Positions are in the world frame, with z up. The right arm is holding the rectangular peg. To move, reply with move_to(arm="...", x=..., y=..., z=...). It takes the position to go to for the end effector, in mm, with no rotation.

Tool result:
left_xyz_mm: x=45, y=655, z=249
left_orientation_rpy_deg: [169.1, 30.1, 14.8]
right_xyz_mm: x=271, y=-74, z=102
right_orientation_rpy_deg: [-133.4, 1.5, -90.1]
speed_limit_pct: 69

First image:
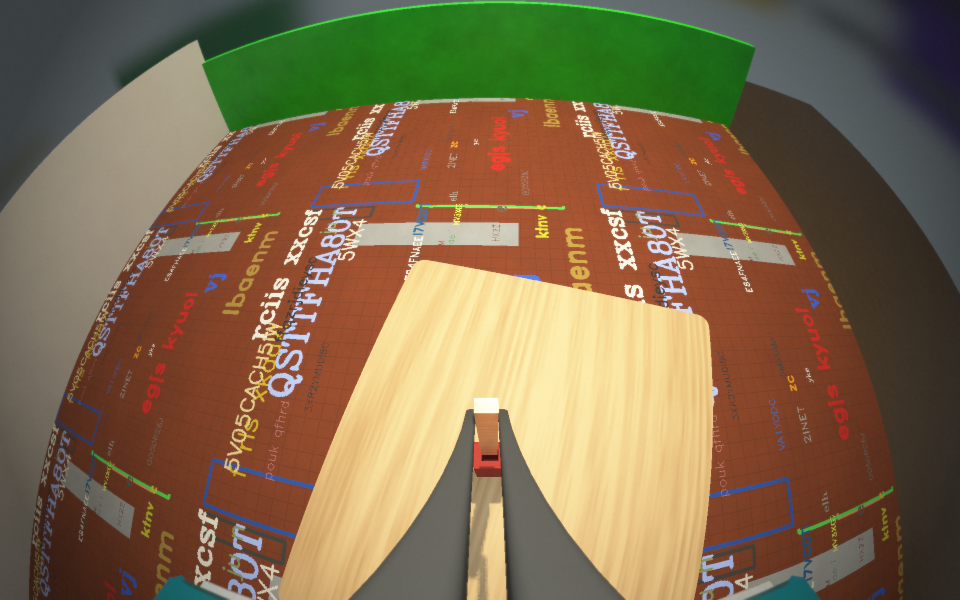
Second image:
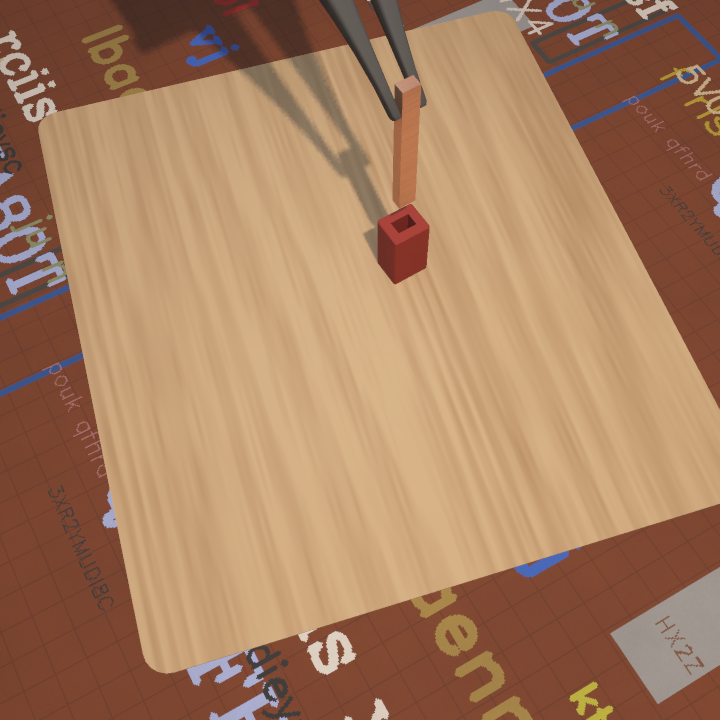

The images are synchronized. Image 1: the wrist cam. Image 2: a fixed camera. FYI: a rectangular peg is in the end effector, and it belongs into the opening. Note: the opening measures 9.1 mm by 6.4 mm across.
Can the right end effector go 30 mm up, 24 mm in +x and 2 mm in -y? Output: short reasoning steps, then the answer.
Now at x=271, y=-74, z=102
Move by x=24, y=-2, z=30
x: 271 + 24 = 295
y: -74 - 2 = -76
z: 102 + 30 = 132
=> move_to(arm="right", x=295, y=-76, z=132)
